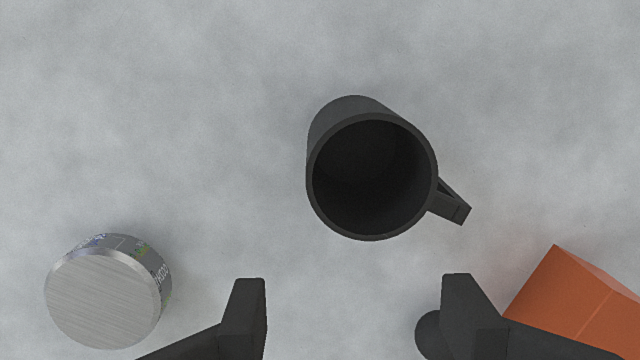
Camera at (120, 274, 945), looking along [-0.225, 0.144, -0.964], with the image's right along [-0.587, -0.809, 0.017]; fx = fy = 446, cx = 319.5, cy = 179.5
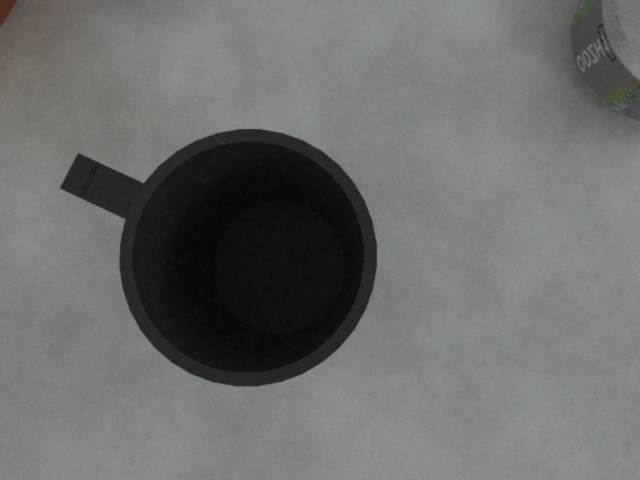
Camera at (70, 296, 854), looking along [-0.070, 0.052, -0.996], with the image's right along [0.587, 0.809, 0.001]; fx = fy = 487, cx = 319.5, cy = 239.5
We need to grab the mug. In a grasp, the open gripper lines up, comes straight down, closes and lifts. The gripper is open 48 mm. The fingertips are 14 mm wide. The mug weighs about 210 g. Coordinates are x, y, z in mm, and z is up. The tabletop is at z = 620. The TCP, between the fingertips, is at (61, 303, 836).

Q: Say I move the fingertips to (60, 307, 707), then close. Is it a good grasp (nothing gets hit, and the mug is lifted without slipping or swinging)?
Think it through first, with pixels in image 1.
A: Open fingertips: (285, 184) and (371, 182)
Their height above the table: 87 mm
Way in: clear.
The fingers overlap it by 18 mm from their tips.
Width at the pads: 6 mm
Once gripped, the pads press on it about 5° from head-on.
Weight: about 210 g
Center of mass: (369, 159), 38 mm horizontally from the middle of where it's gripped
The pads can hold that.
Answer: Yes.
